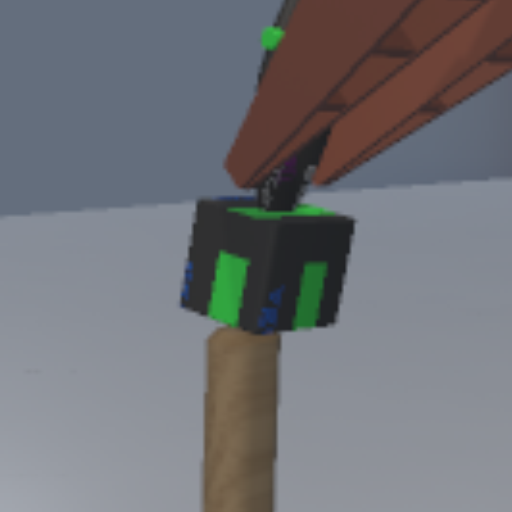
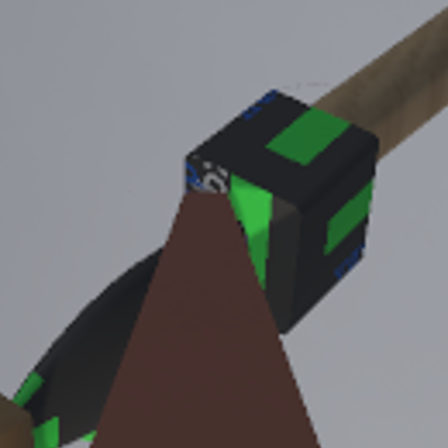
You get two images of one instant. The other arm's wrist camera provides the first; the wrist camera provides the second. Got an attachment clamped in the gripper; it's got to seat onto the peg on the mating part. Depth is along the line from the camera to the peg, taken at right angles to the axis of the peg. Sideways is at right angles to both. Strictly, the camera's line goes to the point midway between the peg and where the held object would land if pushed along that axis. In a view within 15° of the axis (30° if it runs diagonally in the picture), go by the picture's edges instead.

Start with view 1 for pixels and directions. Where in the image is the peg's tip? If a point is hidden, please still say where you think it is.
(244, 326)

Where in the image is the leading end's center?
(258, 315)

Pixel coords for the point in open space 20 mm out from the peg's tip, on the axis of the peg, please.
(248, 196)

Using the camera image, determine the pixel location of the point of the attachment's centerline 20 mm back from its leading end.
(281, 186)

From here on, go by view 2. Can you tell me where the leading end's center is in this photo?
(317, 175)

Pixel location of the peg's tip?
(312, 158)

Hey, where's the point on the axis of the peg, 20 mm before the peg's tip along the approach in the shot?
(198, 240)

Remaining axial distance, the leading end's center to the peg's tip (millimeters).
2 mm

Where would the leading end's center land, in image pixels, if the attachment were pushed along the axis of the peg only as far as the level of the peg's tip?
(328, 167)

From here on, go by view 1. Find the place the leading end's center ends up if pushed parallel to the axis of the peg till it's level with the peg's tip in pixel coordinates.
(257, 329)

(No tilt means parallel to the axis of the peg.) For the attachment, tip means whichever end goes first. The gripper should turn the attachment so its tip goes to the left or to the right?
So the tip goes to the right.

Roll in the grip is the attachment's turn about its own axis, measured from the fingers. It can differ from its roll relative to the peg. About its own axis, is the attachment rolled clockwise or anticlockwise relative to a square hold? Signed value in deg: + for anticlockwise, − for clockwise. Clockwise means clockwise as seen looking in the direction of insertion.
0

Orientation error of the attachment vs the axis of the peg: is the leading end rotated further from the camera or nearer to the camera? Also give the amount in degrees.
further, 1°

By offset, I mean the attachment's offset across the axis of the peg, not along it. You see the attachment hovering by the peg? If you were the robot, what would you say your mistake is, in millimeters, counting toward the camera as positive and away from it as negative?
+2 mm
